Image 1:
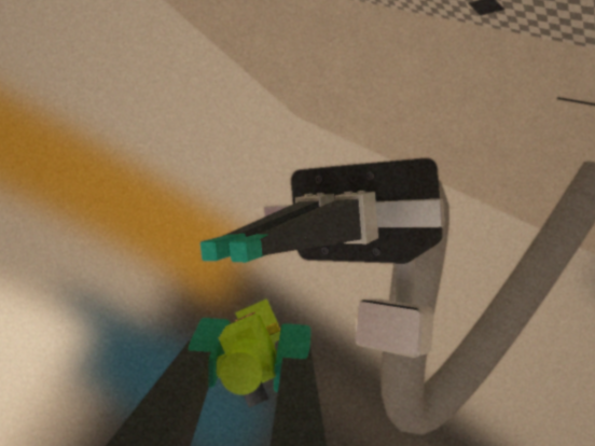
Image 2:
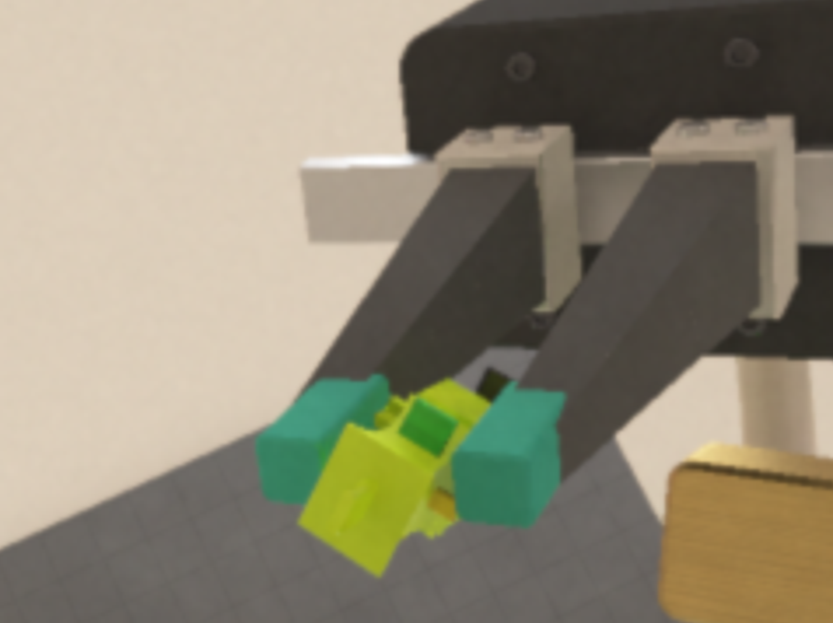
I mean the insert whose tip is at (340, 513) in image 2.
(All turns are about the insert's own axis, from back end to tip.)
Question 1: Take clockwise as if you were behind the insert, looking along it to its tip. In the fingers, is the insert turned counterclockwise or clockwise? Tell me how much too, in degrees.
28° counterclockwise
